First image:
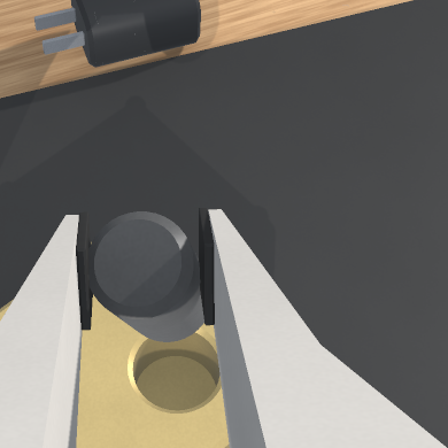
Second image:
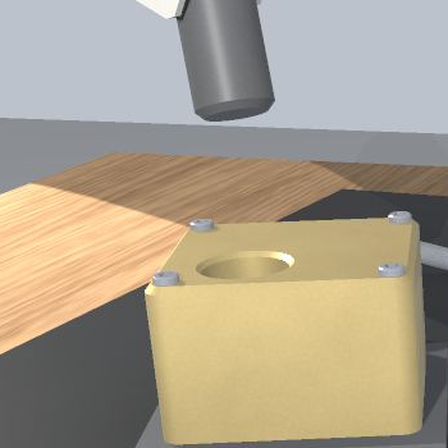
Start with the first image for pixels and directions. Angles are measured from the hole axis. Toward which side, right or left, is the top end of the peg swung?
left

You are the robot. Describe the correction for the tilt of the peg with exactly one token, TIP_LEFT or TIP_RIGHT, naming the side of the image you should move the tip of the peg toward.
TIP_LEFT

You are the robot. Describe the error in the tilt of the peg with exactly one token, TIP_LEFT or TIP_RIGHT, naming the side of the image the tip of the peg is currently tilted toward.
TIP_RIGHT

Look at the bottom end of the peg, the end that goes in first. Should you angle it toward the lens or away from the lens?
toward

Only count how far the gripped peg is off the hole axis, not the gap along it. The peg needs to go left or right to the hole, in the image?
Right

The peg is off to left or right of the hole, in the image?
Left

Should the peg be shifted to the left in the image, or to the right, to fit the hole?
It should be shifted to the right.
